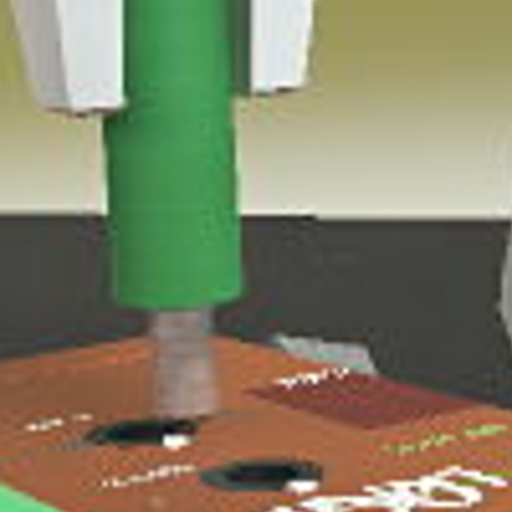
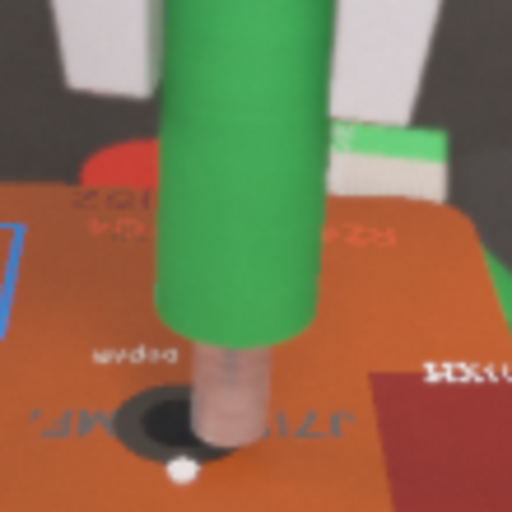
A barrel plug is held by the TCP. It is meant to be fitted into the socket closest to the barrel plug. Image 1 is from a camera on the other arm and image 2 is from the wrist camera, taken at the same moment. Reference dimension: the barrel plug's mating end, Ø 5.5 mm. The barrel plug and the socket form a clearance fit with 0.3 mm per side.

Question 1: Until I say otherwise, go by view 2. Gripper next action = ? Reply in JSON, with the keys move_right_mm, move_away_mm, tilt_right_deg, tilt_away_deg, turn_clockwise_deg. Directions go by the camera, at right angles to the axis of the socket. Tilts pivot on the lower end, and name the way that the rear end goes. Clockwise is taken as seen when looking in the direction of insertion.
{"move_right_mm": -3.4, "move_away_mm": 2.4, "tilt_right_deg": 0, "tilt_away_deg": 1, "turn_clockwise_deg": 0}
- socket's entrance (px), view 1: [141, 432]
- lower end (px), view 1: [186, 418]
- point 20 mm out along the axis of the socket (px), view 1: [125, 207]
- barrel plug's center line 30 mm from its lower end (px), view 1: [164, 75]
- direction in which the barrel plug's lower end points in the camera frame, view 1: [0.08, 0.97, 0.23]
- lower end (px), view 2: [228, 431]
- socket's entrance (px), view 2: [182, 423]
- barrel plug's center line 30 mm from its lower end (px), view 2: [251, 48]
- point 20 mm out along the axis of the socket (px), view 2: [193, 182]
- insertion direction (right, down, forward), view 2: [-0.11, 0.89, 0.45]
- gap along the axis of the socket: 0.11 cm
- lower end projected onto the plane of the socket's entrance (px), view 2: [227, 444]
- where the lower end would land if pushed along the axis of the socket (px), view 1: [187, 430]
